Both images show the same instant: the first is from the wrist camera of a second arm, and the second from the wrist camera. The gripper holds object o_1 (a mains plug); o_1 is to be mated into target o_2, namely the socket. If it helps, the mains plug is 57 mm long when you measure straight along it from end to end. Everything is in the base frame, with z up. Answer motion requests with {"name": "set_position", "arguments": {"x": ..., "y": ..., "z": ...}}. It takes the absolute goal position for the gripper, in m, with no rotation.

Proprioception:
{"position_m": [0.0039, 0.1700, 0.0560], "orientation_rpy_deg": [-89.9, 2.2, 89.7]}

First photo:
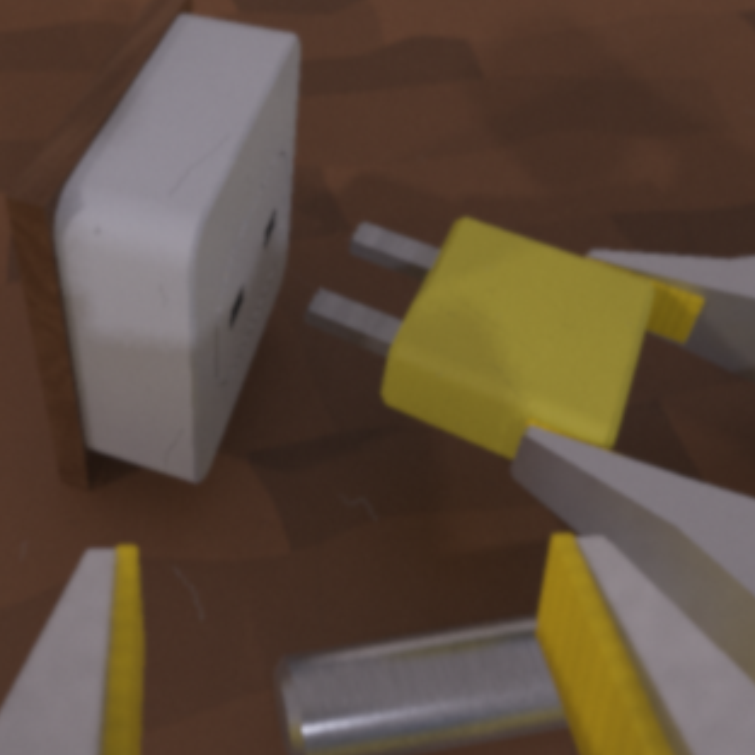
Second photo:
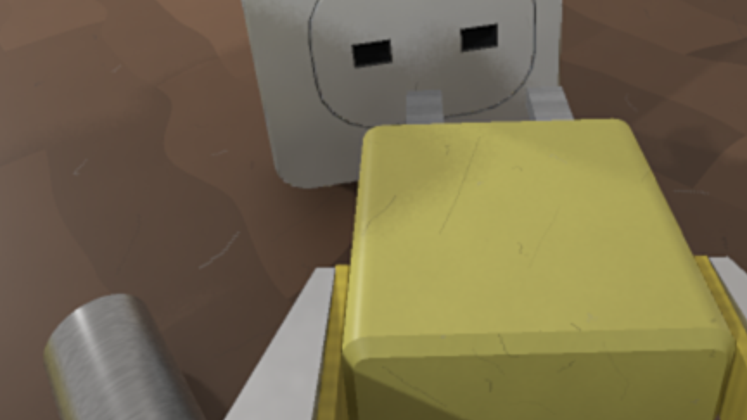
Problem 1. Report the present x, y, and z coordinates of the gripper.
[0.0039, 0.1700, 0.0560]
